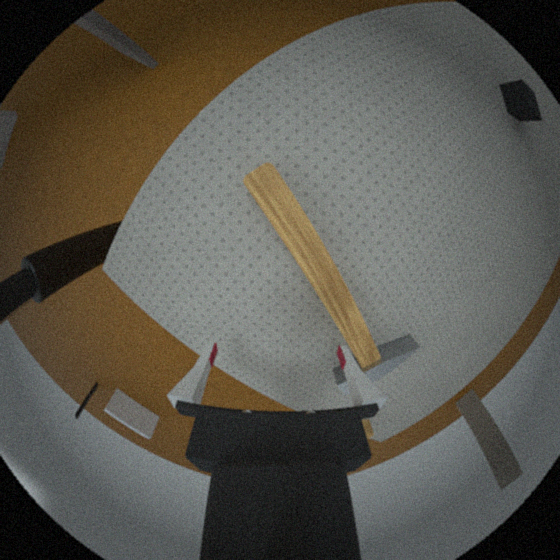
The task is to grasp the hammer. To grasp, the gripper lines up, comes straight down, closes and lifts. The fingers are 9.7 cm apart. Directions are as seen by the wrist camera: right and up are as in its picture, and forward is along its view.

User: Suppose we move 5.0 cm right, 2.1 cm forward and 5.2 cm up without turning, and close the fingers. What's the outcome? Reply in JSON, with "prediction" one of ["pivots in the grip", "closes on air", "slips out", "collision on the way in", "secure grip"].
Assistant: {"prediction": "pivots in the grip"}
